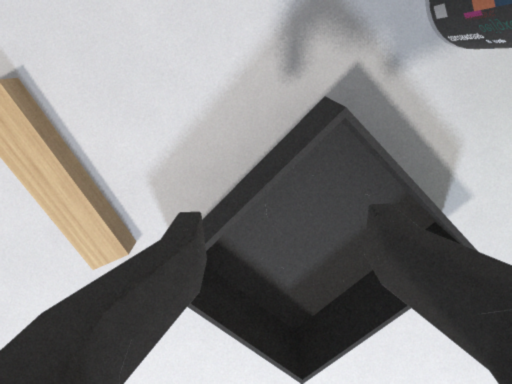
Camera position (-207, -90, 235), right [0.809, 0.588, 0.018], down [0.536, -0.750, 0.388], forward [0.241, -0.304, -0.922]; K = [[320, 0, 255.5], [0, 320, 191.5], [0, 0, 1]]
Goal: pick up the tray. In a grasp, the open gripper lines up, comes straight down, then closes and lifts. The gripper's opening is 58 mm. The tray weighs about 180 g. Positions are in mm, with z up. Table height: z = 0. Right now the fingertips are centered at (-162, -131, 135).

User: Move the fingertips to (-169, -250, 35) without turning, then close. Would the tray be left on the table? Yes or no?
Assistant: No

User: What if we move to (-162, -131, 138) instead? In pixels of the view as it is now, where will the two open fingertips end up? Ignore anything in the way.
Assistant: (203, 241) and (368, 234)

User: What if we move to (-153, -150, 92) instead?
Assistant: (210, 229) and (324, 224)

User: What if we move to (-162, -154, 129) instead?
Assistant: (175, 270) and (320, 264)

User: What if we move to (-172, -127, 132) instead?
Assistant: (186, 212) and (349, 205)

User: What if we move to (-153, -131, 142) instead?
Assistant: (224, 262) and (391, 255)

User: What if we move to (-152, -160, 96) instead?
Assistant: (199, 248) and (314, 244)

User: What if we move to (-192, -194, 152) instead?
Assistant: (26, 348) and (193, 341)
